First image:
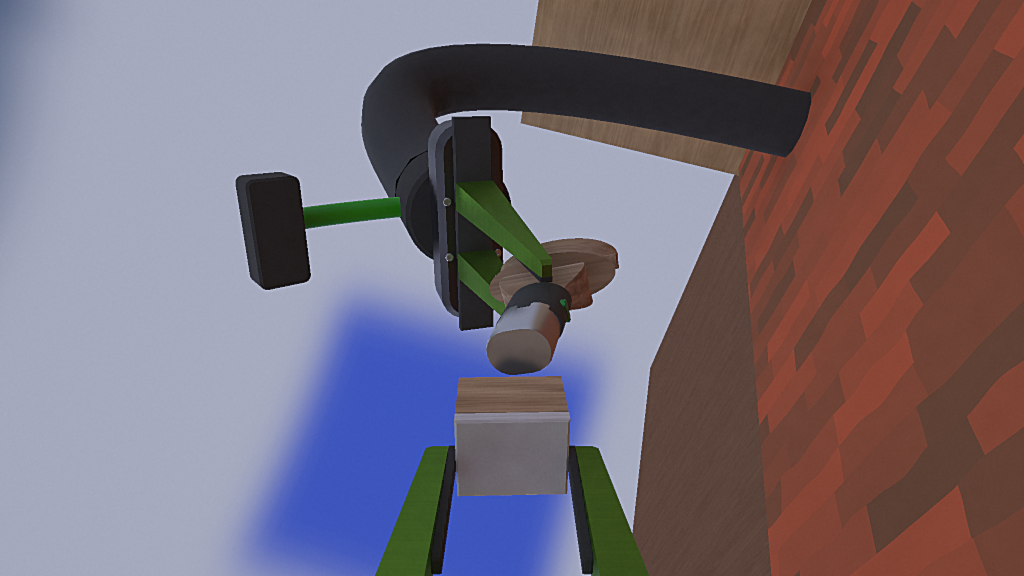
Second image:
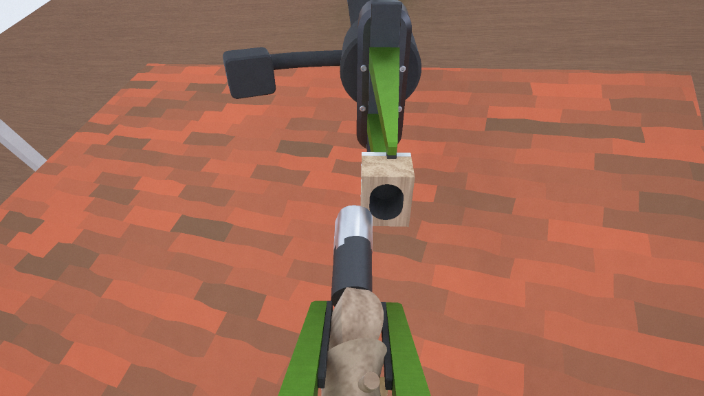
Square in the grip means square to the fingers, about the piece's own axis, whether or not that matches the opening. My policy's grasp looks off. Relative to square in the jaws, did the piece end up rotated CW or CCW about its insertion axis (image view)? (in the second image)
CW

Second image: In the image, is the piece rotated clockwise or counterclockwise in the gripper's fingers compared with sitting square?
clockwise

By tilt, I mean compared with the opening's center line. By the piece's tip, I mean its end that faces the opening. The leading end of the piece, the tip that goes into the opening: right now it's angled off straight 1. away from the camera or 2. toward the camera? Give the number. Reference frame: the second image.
2

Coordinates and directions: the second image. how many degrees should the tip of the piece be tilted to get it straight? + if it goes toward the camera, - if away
-14°

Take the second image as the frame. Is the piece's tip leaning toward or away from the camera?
It's leaning toward the camera.

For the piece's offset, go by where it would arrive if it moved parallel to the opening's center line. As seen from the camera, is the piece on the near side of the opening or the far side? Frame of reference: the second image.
far

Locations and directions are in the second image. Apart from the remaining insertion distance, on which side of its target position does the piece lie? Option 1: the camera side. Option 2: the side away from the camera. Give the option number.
2

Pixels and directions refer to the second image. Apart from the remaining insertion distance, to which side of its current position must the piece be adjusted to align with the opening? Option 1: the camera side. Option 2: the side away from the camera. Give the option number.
1

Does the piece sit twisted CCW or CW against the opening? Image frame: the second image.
It sits twisted 15° CW.

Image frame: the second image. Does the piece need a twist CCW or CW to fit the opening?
It needs a 15° twist CCW.

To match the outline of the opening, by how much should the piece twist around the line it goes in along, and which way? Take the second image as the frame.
Anticlockwise, 15°.

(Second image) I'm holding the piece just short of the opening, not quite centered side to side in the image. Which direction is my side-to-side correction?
Rightward.

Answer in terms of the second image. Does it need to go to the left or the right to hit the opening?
right
